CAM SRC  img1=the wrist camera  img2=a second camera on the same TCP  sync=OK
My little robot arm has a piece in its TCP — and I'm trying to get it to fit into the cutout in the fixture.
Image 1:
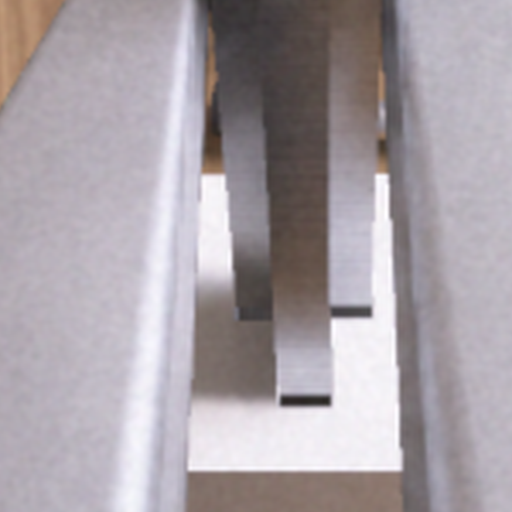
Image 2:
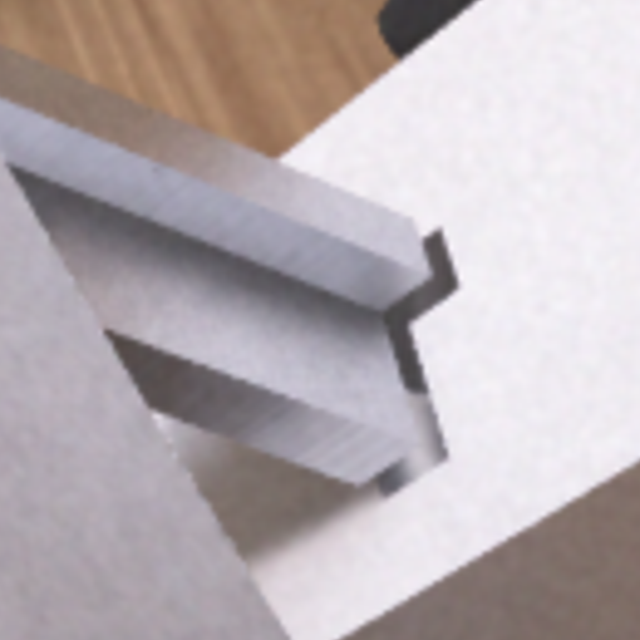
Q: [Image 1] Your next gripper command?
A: It's lined up and straight, so slide it straight in.
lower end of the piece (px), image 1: [303, 330]
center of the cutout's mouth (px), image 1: [304, 340]
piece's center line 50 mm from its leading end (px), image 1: [297, 69]
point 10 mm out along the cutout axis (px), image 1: [302, 297]
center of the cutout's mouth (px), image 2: [386, 378]
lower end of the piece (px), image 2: [365, 368]
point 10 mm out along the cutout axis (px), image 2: [282, 337]
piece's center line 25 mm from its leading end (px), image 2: [92, 263]
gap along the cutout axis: 2.1 mm
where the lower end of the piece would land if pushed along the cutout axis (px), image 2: [386, 377]
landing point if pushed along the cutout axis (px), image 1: [304, 339]
